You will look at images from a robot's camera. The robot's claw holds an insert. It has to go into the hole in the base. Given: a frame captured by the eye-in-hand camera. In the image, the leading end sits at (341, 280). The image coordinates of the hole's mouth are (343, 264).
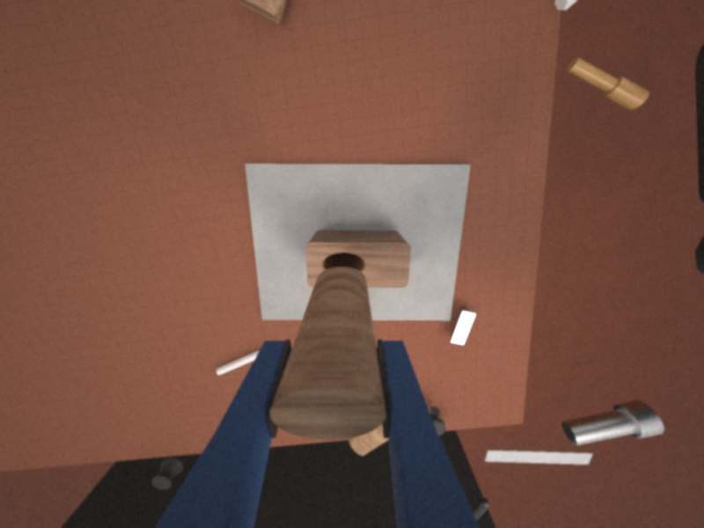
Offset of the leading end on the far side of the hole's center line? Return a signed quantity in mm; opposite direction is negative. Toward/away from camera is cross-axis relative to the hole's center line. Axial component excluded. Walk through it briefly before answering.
Leading end at (341, 280), hole at (343, 264)
Gap along the axis ≈ 38.0 mm
Pushed straight in, it lands at (343, 260)
Its miss has a component of 4.0 px closer to the camera
Scale that way ≈ 1.36 px/mm
Offset = 4.0 / 1.36 = 2.9 mm
So: -2.9
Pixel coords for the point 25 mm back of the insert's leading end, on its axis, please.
(339, 299)
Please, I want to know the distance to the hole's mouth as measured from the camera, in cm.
18.8 cm
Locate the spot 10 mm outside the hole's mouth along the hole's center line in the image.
(343, 269)
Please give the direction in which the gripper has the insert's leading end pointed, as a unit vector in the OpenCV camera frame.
[0.00, -0.31, 0.95]
